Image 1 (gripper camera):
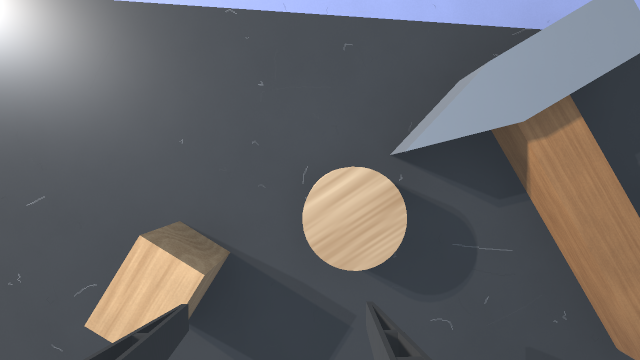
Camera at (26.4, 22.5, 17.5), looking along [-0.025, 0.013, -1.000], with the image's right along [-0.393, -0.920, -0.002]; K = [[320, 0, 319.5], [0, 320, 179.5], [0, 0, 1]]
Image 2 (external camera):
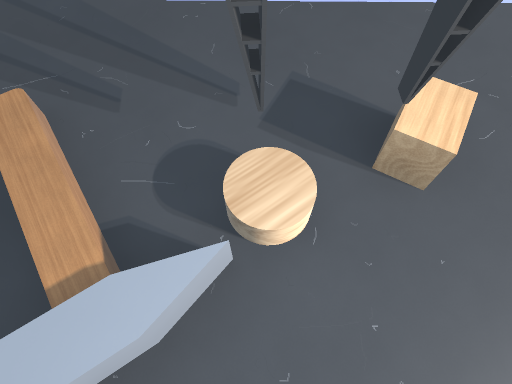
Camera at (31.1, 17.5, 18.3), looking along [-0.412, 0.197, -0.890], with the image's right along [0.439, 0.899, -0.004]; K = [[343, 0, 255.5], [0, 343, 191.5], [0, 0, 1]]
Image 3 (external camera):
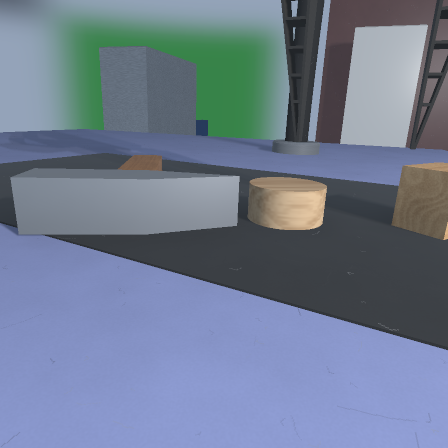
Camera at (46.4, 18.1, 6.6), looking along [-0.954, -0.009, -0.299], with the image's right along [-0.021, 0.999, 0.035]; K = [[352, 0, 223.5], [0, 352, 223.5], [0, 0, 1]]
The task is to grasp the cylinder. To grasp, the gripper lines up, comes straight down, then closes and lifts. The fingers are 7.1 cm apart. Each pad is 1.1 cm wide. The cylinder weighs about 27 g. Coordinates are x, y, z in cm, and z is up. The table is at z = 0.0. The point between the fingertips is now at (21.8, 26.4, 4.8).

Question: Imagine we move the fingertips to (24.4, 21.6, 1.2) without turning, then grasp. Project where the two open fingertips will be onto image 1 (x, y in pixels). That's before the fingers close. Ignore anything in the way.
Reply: (281, 201) and (420, 199)

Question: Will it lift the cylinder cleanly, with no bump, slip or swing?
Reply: Yes.
